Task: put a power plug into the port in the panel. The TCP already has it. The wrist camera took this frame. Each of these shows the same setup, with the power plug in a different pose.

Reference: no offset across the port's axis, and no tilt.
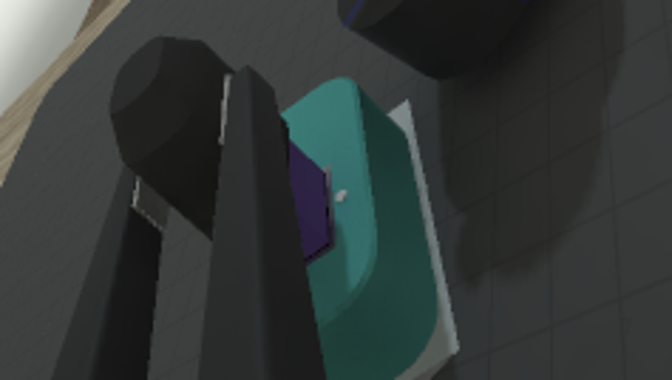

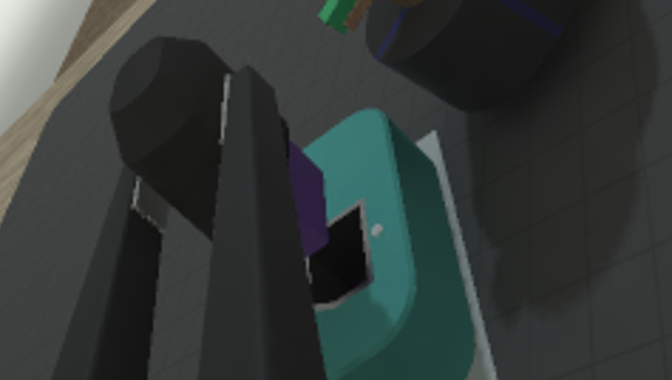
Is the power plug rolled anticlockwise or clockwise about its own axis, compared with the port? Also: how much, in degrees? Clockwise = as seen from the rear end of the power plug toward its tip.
0°

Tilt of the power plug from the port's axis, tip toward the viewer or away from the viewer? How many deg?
0°

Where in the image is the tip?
[300, 225]

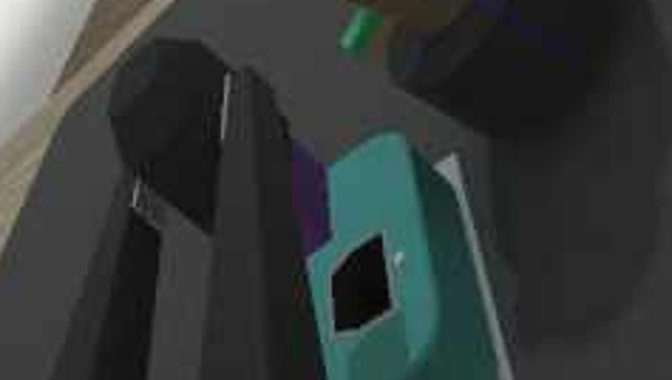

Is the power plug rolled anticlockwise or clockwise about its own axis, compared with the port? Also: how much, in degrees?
0°

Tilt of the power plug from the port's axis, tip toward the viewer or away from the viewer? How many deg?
toward, 1°

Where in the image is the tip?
[304, 222]
